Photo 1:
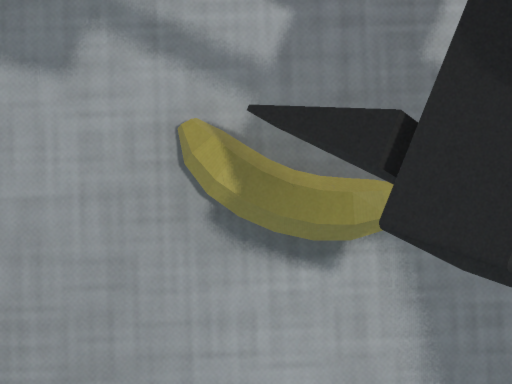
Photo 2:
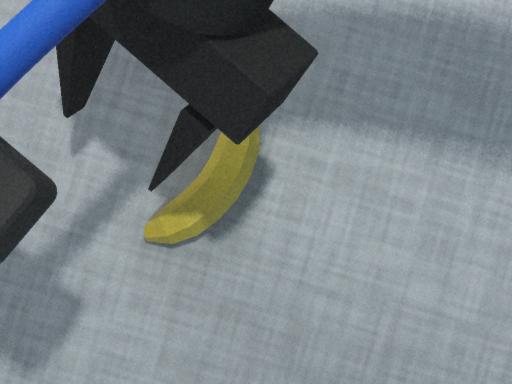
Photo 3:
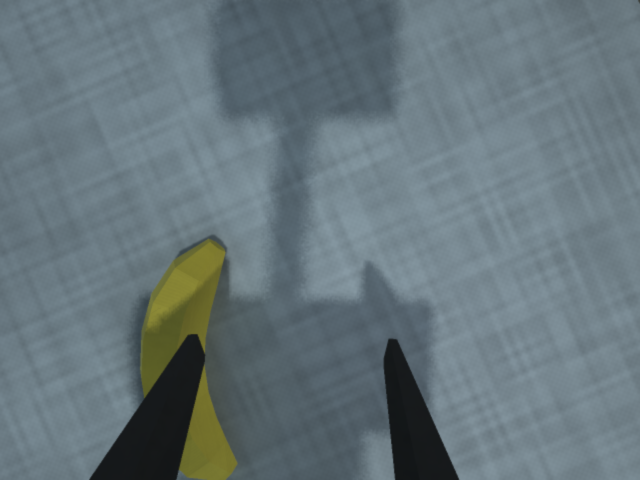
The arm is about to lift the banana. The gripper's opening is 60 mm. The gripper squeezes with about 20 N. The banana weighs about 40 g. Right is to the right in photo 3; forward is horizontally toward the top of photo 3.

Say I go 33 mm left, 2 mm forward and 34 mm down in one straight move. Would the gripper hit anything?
Yes.
